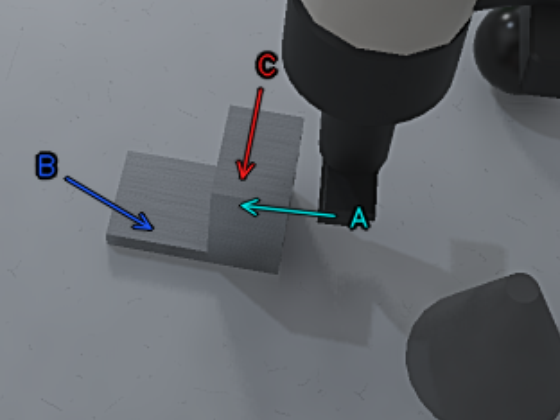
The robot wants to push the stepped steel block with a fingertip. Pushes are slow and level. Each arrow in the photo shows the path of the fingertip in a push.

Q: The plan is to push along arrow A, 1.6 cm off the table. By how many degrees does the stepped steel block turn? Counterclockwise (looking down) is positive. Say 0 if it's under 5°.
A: 0
